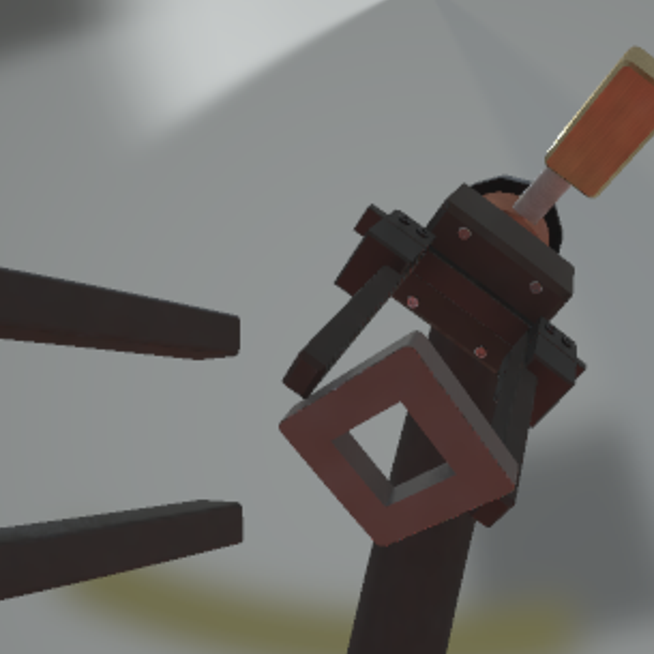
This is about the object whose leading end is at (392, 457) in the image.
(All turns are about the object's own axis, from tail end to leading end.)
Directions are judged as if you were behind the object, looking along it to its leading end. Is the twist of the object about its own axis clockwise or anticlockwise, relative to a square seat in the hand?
Anticlockwise

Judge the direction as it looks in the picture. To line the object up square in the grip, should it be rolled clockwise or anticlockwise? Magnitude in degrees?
19 degrees anticlockwise
